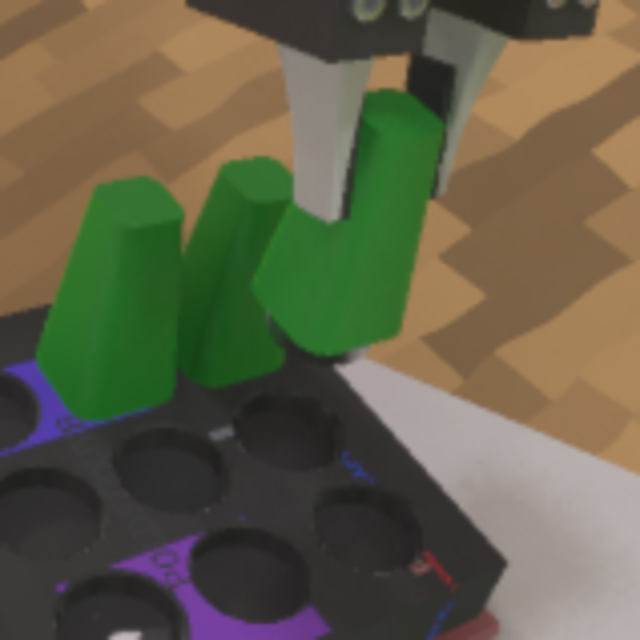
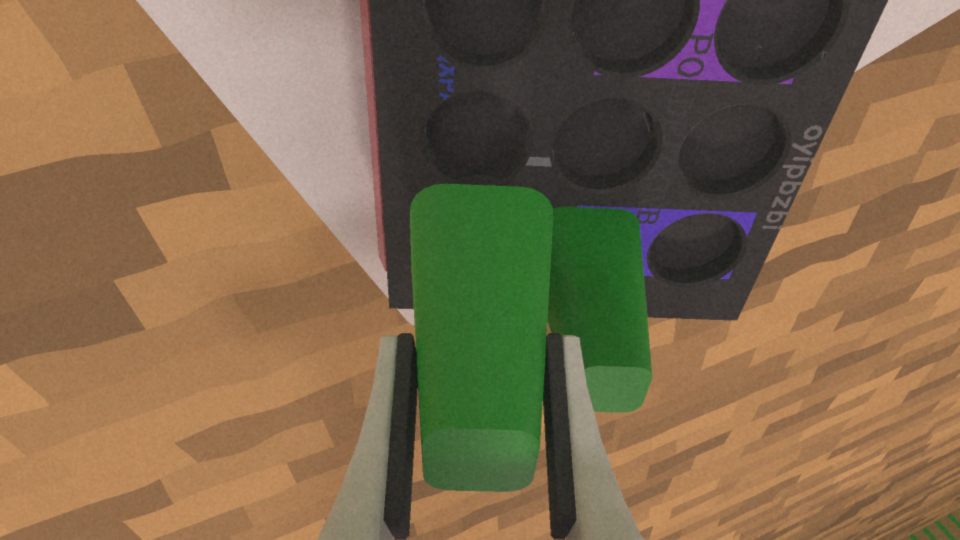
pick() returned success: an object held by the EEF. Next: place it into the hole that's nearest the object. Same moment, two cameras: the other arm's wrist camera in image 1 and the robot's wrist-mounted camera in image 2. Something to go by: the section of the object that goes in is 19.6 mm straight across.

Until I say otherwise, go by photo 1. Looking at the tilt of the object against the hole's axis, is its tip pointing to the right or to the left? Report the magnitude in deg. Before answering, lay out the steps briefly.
Tip at (318, 330)
30 mm back along its center line: (366, 192)
If it were straight, that would be at (366, 192)
The difference has a component of 0.0 px to the left
At about 6.17 px/mm, that's 0.0 / 6.17 = 0.0 mm
Its back end leans asin(0.0 / 30) = 0° that way
Final answer: 0 deg
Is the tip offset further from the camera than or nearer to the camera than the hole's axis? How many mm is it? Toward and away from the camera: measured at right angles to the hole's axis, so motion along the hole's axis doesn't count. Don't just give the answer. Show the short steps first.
Photo 1: tip at (318, 330), hole at (288, 428)
Photo 2: tip at (479, 220), hole at (476, 142)
Let g be the gap along the axis, d the offset away from photo 1's camera, and s the offset to the right in photo 1
s ≈ -0.6 mm
In photo 1 it looks 18.1 mm out along the axis: 0.74 g + 0.67 d = 18.1
In photo 2 it looks 0.7 mm across the axis (right is positive): -0.76 d - 0.65 s = 0.7
Solving: g = 24.8 mm, d = -0.4 mm
Final answer: Nearer, 0.4 mm
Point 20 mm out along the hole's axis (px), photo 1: (315, 350)
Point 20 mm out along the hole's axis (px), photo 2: (476, 202)
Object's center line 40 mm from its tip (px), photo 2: (479, 420)
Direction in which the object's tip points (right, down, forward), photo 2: [0.00, -0.67, 0.74]
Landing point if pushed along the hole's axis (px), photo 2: (479, 143)
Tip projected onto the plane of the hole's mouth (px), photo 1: (285, 429)
